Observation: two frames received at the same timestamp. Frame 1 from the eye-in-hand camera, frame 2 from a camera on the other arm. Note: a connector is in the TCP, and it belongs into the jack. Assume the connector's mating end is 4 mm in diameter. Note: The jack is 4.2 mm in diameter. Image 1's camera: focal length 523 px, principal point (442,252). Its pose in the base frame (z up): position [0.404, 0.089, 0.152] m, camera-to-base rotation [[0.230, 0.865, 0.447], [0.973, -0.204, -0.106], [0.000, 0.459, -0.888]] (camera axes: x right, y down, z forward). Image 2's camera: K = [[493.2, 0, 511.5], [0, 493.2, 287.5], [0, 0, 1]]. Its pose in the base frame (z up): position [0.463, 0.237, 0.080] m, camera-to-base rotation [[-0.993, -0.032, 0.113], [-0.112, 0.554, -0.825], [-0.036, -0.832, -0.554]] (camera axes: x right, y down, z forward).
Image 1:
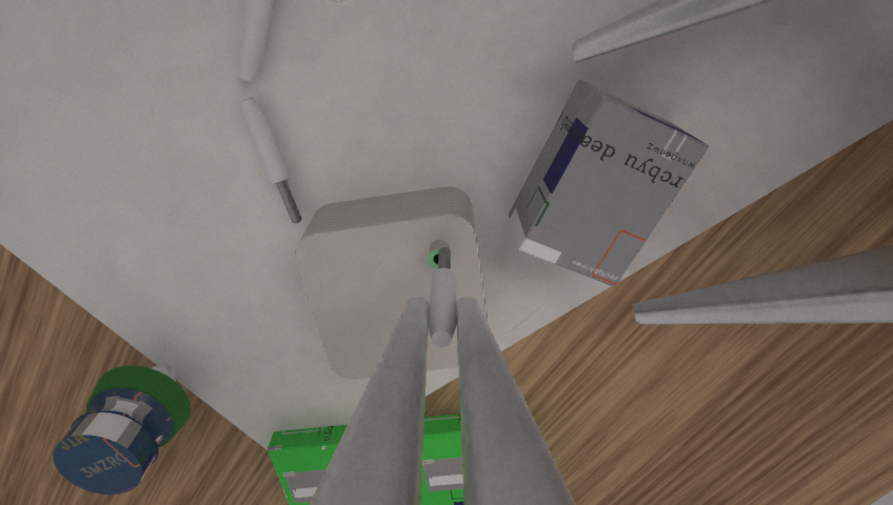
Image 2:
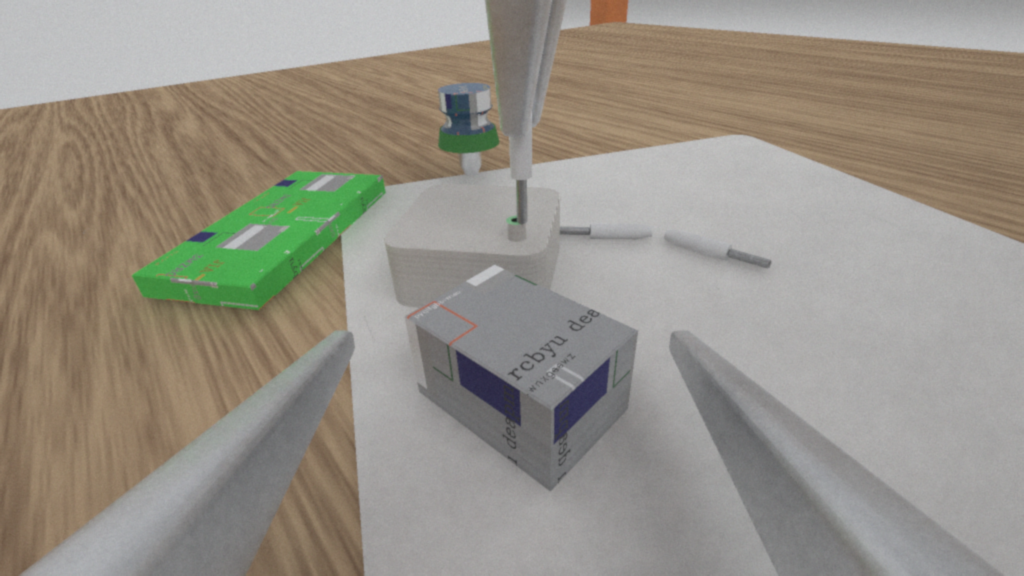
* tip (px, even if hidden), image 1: (444,251)
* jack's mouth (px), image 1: (439,259)
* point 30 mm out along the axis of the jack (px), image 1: (439,309)
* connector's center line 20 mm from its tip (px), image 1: (443,282)
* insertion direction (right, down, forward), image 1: [0.00, -0.46, 0.89]
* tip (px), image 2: (522,222)
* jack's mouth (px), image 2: (516,220)
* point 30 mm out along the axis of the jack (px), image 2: (513,141)
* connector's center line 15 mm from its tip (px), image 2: (521,184)
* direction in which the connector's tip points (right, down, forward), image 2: [0.03, 0.84, 0.54]
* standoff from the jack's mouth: 0.02 cm
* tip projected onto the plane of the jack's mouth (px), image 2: (522,223)
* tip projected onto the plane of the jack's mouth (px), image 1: (444,251)
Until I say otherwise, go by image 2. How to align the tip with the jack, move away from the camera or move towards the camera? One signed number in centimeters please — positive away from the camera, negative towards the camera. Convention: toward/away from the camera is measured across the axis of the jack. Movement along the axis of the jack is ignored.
0.27
